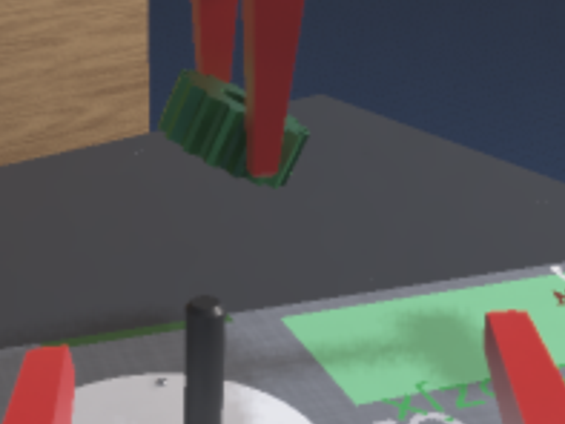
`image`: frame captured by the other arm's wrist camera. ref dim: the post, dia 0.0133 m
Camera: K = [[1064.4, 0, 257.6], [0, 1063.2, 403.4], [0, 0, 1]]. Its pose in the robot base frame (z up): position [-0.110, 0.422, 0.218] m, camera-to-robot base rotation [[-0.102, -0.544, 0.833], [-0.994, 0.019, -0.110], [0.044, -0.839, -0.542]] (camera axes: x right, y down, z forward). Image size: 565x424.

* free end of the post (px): (205, 302)
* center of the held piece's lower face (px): (221, 154)
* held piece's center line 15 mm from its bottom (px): (243, 107)
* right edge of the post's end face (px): (220, 302)
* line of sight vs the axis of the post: 63°
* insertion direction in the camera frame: [-0.04, 0.84, 0.54]
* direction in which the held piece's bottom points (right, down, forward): [-0.43, 0.81, 0.39]
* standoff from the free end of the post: 4.98 cm
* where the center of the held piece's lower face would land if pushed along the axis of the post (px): (217, 304)
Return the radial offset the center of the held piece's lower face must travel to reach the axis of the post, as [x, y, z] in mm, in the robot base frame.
[1.8, 3.8, 0.0]
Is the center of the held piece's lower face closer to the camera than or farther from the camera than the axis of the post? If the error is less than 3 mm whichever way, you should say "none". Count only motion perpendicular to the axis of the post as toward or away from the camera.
none
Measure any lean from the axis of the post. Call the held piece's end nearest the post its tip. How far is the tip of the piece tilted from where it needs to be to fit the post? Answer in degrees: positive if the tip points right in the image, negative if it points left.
-23°
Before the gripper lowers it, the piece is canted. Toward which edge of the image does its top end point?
Right
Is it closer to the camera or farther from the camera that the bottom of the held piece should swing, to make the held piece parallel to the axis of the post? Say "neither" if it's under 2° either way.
farther
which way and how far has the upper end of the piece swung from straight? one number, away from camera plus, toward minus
+7°
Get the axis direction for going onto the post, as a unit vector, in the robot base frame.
[0.00, 0.00, -1.00]
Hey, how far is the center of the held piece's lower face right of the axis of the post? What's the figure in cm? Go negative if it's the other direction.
+0.40
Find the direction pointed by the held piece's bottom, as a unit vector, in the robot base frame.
[-0.07, 0.40, -0.91]
